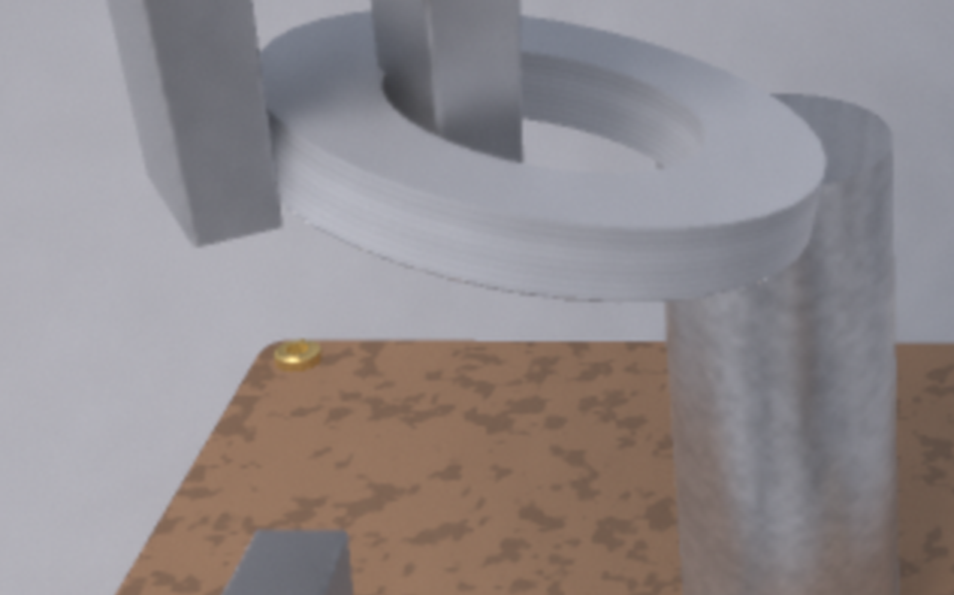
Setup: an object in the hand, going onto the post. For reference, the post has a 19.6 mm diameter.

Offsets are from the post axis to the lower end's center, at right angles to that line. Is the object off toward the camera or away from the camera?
toward the camera
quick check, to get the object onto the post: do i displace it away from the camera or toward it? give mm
away from the camera, 21.6 mm
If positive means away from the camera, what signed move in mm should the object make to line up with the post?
+21.6 mm
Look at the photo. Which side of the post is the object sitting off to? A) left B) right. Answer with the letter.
A
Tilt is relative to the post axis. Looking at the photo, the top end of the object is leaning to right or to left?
right
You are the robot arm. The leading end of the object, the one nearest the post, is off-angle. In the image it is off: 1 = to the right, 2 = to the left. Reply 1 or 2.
2
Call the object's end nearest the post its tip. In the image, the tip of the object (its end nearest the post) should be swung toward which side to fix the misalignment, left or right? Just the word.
right
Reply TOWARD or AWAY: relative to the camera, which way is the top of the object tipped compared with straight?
AWAY
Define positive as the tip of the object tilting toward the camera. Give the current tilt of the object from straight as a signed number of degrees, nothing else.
3
